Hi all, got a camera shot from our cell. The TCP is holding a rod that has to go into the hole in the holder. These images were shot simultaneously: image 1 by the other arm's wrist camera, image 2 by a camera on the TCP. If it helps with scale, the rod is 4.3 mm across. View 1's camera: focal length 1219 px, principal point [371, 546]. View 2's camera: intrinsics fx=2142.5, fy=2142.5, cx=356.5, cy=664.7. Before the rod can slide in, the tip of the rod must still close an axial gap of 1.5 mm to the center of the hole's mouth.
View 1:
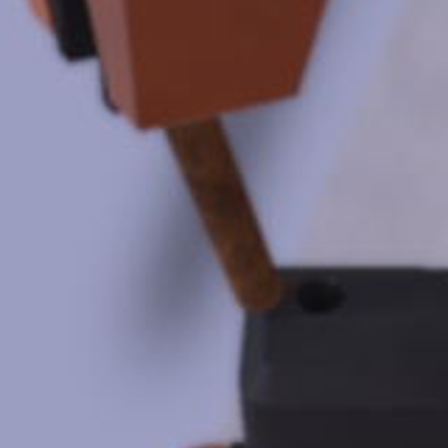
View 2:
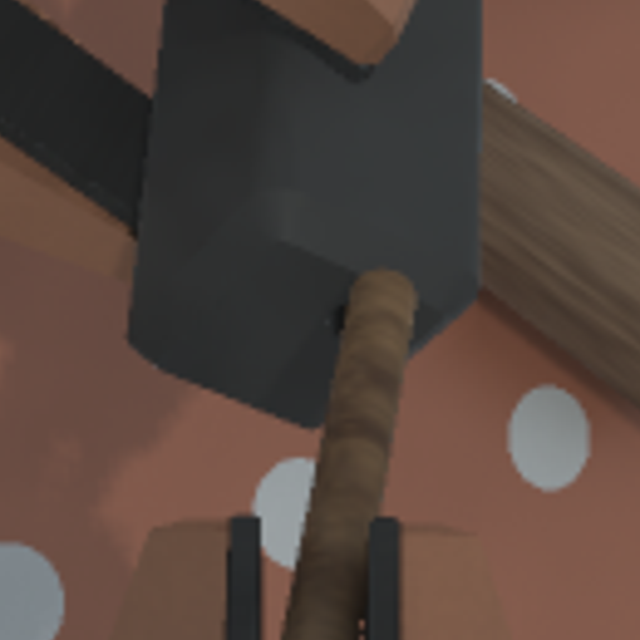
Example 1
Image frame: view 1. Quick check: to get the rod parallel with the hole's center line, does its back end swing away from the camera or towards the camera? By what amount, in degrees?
12° away
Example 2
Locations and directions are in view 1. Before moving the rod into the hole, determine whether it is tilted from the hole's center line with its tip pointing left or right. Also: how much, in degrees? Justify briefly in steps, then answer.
Tip at [259, 292]
10 mm back along its center line: [228, 215]
If it were straight, that would be at [251, 196]
The difference has a component of 23.8 px left
At about 12.41 px/mm, that's 23.8 / 12.41 = 1.9 mm
Its back end leans asin(1.9 / 10) = 11° that way, so its tip points right
Final answer: 11° right
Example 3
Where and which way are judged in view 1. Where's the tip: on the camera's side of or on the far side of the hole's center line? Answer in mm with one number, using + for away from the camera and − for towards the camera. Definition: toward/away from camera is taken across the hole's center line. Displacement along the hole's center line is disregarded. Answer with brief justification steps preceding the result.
View 1: tip at [259, 292], hole at [318, 294]
View 2: tip at [383, 296], hole at [361, 326]
Let g be the gap along the axis, d the offset away from view 1's camera, and s the offset to the right in view 1
s ≈ -5.2 mm
In view 1 it looks 0.3 mm out along the axis: 0.77 g + 0.64 d + 0.02 s = 0.3
In view 2 it looks 1.3 mm across the axis (right is positive): 0.89 d - 0.45 s = 1.3
Solving: g = 1.5 mm, d = -1.2 mm
Final answer: -1.2
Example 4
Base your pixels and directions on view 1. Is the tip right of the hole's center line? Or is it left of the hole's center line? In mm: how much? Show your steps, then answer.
Tip at [259, 292], hole at [318, 294]
Gap along the axis ≈ 1.5 mm
Pushed straight in, it lands at [260, 305]
Its miss has a component of 59.0 px left
Scale that way ≈ 11.24 px/mm
Offset = 59.0 / 11.24 = 5.2 mm
Final answer: 5.2 mm left
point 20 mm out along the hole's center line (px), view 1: [312, 90]
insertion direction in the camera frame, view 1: [-0.01, 0.62, 0.78]
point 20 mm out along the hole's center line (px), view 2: [349, 579]
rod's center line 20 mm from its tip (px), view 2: [346, 498]
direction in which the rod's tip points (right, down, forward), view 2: [0.12, -0.71, 0.69]
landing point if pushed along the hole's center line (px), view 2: [384, 278]
